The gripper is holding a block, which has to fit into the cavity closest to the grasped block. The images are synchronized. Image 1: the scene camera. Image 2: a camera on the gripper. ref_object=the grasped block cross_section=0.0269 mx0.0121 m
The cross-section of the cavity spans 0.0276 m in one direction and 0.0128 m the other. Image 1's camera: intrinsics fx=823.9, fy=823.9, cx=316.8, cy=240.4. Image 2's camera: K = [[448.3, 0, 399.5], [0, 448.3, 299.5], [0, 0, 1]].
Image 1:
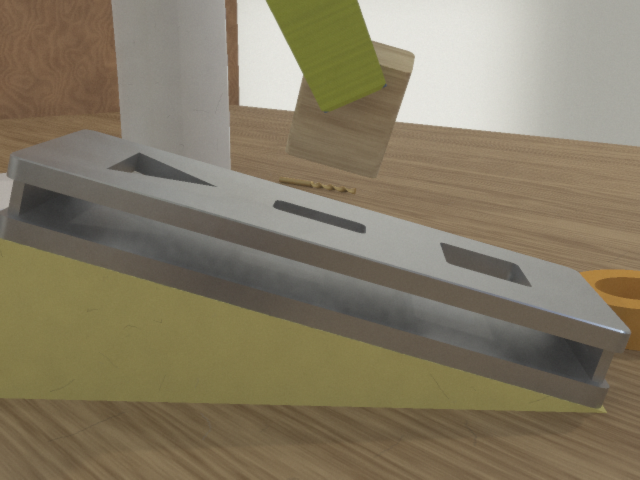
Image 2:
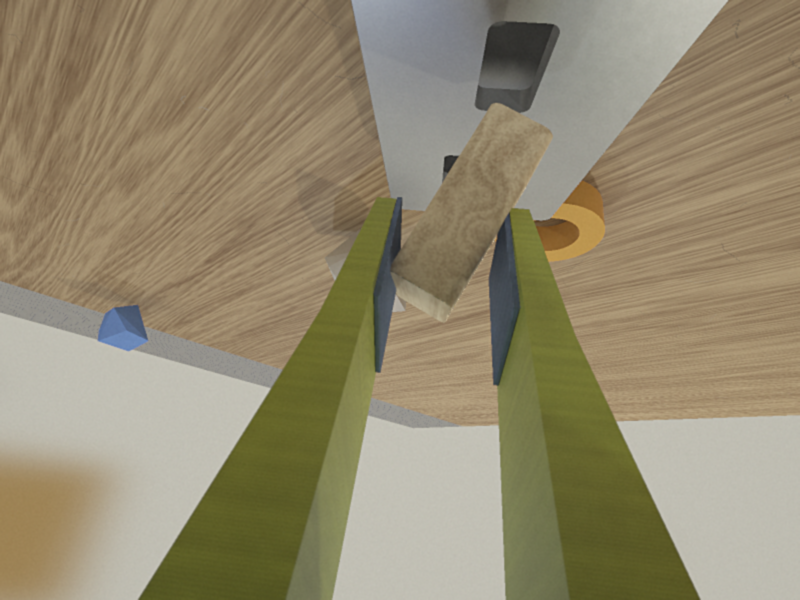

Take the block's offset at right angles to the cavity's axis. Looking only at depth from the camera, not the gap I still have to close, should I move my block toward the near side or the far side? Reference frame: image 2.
Toward the far side.
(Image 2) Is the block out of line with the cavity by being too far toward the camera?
Yes
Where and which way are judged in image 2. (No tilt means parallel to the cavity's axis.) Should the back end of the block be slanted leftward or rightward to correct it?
It should be slanted rightward.
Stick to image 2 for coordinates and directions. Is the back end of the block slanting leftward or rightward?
It slants leftward.
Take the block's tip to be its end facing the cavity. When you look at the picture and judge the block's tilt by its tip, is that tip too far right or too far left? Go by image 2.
The tip is too far right.
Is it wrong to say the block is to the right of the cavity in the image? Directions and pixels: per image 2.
No
